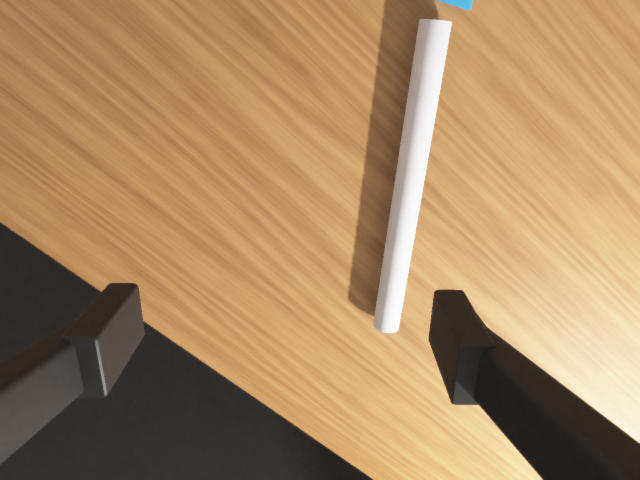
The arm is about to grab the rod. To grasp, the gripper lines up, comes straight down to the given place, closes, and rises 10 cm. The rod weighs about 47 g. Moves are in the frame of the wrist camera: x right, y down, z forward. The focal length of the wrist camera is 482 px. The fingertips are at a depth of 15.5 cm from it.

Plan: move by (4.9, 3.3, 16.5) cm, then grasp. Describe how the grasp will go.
The fingers miss it, and close on air.
